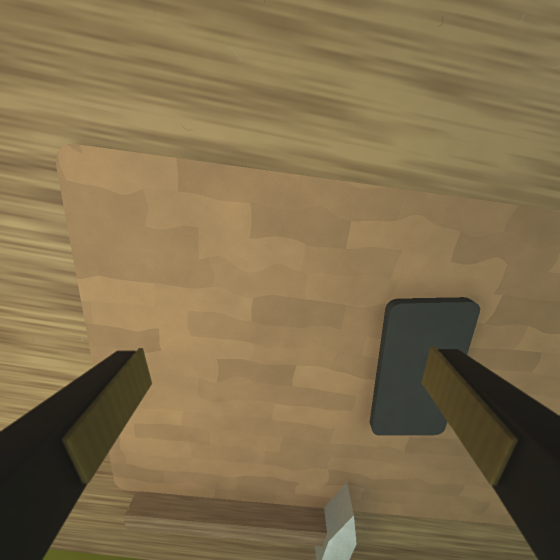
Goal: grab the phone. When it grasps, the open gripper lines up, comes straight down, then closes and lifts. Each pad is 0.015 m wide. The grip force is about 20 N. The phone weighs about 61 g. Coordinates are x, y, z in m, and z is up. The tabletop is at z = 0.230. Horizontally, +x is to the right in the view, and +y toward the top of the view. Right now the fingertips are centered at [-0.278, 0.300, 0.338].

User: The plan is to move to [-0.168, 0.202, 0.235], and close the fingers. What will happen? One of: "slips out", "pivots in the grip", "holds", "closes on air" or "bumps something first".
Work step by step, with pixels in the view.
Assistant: Open fingertips: [357, 377] and [469, 376]
Their height above the table: 0.005 m
Way in: clear.
The fingers overlap it by 0.003 m from their tips.
Width at the pads: 0.066 m
Once gripped, the pads press on it head-on.
Weight: about 61 g
Center of mass: [417, 373], 0.003 m horizontally from the middle of where it's gripped
The pads can hold that.
Answer: holds
